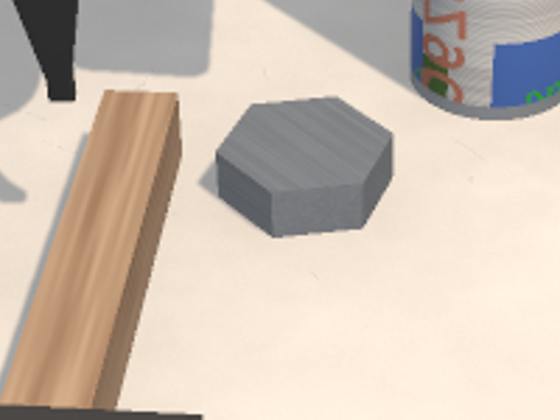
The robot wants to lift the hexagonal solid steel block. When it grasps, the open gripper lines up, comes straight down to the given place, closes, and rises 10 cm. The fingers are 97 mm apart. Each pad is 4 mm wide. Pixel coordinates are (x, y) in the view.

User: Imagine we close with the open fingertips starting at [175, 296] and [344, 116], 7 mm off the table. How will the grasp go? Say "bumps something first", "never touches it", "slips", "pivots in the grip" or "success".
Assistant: success
